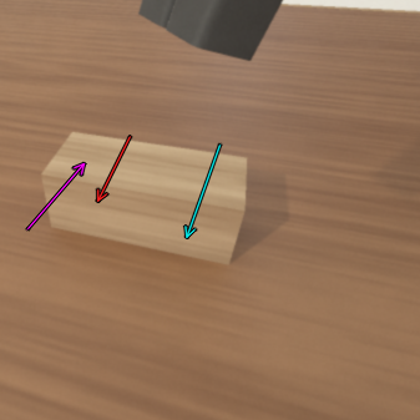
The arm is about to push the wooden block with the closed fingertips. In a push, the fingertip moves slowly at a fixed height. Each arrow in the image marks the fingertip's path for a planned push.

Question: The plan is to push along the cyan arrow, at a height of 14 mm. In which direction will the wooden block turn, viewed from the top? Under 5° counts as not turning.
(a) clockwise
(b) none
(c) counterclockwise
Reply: a
